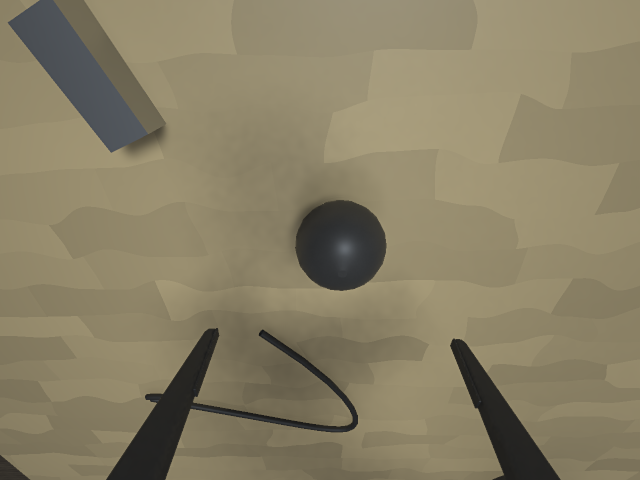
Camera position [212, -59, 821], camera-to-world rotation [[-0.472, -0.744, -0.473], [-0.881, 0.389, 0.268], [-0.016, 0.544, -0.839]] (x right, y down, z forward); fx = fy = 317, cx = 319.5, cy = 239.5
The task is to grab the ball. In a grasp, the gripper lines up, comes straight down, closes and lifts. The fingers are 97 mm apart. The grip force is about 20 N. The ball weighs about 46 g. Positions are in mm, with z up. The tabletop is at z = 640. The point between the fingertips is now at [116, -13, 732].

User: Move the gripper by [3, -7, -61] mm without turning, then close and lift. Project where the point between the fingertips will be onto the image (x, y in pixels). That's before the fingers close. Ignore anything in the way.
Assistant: [342, 244]

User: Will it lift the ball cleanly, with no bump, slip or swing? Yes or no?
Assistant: Yes
